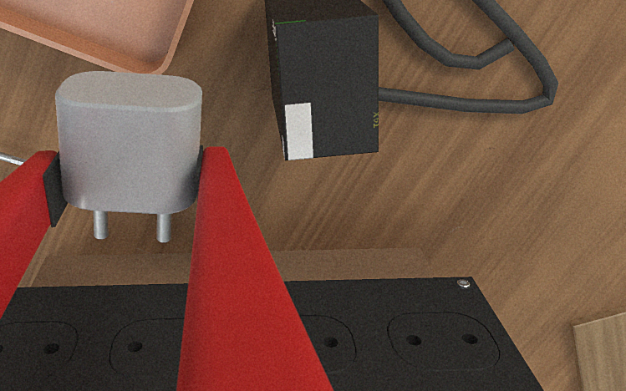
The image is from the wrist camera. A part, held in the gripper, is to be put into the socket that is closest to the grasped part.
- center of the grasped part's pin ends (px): (132, 237)
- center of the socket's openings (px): (162, 346)
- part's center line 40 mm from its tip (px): (131, 118)
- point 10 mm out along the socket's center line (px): (160, 322)
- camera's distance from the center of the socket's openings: 20.9 cm
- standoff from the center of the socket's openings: 44.4 mm
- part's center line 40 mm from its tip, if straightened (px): (119, 114)
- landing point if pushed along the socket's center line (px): (145, 350)
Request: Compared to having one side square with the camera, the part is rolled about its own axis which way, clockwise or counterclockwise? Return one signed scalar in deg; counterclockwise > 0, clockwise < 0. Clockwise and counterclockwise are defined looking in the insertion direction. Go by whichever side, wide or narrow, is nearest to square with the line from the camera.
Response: -9
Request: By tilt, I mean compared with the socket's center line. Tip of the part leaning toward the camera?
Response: No
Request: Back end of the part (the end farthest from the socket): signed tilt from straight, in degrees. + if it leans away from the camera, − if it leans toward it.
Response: -5°
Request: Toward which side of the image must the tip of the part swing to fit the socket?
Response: Right
